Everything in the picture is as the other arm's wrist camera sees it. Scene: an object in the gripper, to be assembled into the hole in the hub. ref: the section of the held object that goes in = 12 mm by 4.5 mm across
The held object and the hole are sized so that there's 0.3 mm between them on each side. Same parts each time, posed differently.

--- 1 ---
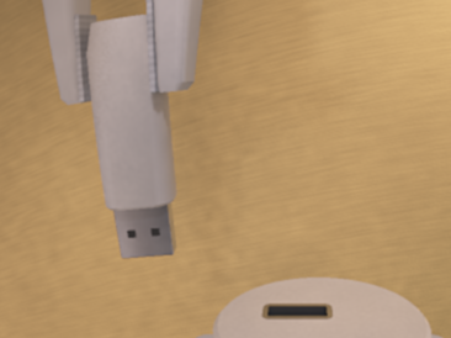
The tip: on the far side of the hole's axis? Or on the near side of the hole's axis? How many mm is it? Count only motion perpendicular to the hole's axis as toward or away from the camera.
far side, 12.2 mm
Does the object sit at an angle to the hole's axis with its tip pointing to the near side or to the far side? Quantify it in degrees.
far side, 4°
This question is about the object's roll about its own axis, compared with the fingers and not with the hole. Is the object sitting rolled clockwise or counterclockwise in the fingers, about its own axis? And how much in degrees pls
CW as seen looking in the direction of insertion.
counterclockwise, 18°
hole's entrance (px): x=297, y=311

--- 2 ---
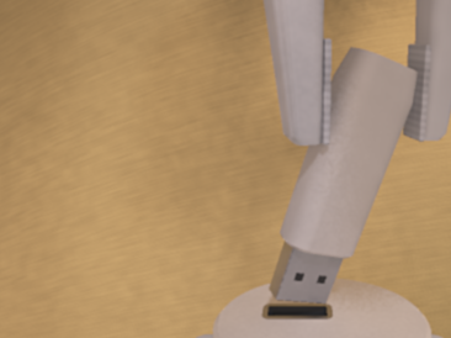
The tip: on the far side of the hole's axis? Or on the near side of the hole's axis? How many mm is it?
near side, 0.3 mm
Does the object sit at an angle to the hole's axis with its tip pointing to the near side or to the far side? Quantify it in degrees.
far side, 1°
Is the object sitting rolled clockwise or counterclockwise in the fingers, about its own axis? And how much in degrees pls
counterclockwise, 4°
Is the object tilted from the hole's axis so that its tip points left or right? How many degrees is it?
left, 18°
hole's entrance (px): x=297, y=311

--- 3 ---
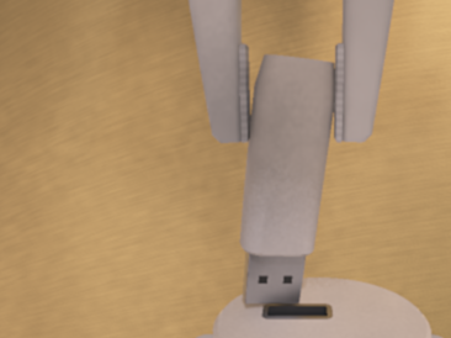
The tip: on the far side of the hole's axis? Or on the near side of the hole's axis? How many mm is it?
far side, 3.6 mm
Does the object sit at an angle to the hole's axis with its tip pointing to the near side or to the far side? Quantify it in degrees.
far side, 1°
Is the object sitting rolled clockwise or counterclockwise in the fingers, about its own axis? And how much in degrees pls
counterclockwise, 14°
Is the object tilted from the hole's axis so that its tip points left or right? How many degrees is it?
left, 7°
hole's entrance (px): x=297, y=311

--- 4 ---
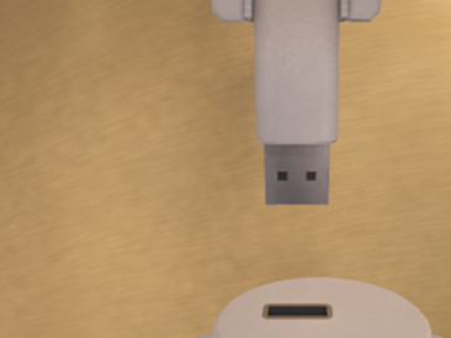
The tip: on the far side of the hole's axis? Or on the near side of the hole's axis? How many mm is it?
0.0 mm
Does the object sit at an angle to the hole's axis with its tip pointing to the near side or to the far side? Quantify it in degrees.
0°
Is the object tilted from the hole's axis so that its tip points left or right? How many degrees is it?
0°
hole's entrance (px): x=297, y=311

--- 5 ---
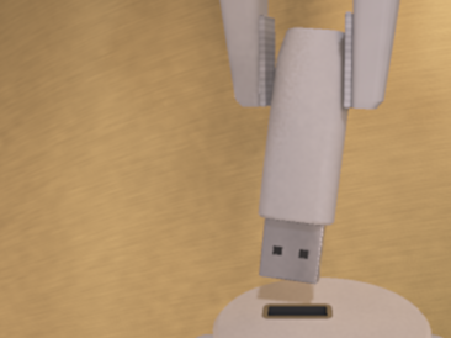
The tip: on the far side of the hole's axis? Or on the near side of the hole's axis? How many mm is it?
near side, 0.4 mm
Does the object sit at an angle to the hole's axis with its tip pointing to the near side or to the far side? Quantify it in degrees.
near side, 13°
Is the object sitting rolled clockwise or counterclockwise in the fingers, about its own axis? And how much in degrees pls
counterclockwise, 7°
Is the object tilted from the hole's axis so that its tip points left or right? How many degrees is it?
left, 7°
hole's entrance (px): x=297, y=311

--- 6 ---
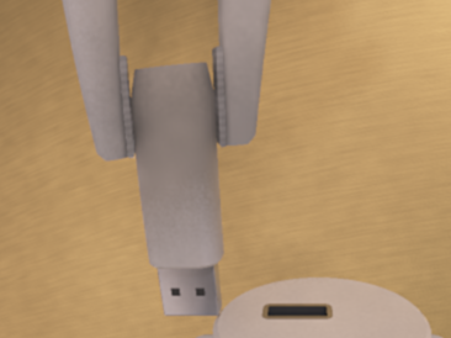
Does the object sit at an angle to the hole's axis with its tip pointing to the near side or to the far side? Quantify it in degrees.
far side, 2°
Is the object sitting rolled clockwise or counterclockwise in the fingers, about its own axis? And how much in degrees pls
clockwise, 18°
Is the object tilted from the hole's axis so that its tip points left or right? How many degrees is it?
0°
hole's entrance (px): x=297, y=311

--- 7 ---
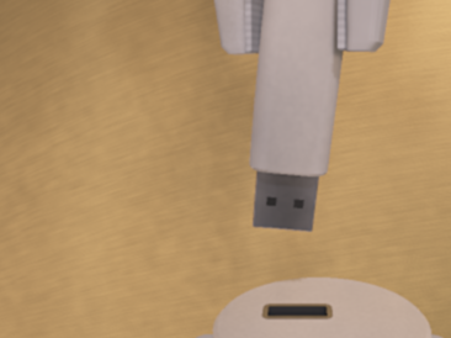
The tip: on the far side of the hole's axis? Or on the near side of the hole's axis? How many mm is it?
far side, 2.8 mm
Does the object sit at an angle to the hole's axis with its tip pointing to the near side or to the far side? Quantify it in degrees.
far side, 3°
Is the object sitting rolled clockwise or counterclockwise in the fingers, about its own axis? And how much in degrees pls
counterclockwise, 23°
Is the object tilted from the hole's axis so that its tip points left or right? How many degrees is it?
left, 6°
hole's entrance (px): x=297, y=311

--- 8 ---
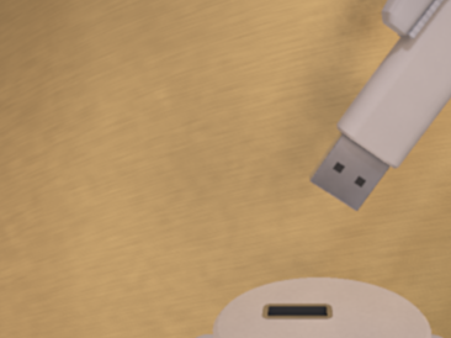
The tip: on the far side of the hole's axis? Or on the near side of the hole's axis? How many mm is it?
far side, 8.4 mm
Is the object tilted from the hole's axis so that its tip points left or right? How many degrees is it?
left, 33°
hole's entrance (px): x=297, y=311
